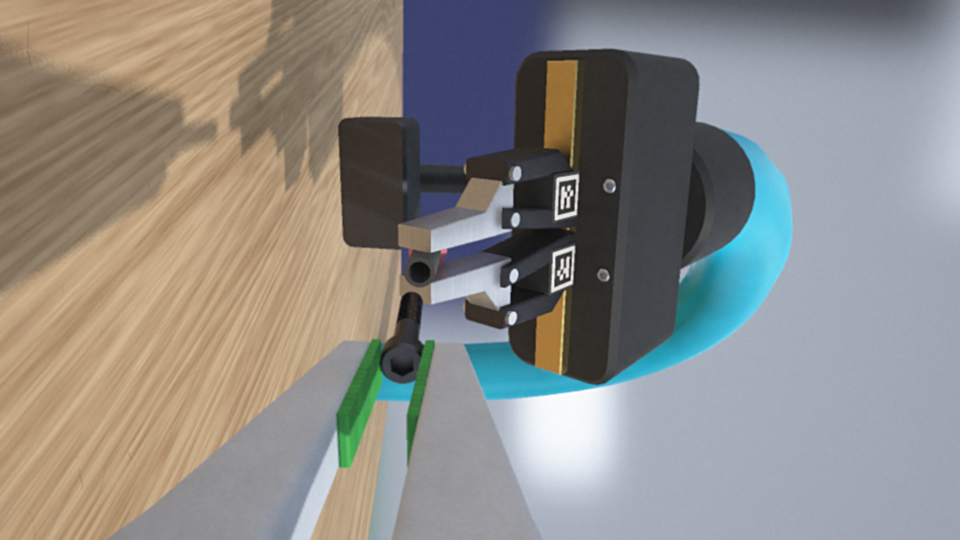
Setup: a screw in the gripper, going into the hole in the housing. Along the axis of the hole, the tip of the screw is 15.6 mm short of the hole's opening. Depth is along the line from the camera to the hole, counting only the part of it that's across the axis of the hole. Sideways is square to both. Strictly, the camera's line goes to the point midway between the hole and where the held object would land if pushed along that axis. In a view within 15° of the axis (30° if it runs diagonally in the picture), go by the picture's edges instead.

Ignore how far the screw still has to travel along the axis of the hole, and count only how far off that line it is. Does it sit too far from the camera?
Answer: Yes.
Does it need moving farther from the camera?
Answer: No.
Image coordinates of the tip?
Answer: (411, 301)
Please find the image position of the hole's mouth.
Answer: (419, 272)
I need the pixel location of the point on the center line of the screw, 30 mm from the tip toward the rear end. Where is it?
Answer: (404, 351)
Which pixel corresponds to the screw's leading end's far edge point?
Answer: (408, 311)
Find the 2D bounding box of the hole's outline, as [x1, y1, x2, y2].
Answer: [408, 261, 430, 283]
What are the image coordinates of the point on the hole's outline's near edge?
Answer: (423, 262)
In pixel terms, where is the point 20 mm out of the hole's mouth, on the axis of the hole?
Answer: (410, 294)
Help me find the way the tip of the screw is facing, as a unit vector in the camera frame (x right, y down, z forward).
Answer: [-0.05, -0.31, 0.95]
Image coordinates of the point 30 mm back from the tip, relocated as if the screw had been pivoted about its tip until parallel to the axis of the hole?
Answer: (395, 346)
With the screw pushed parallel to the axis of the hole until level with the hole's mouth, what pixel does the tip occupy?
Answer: (418, 284)
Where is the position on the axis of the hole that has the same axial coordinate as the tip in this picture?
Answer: (413, 288)
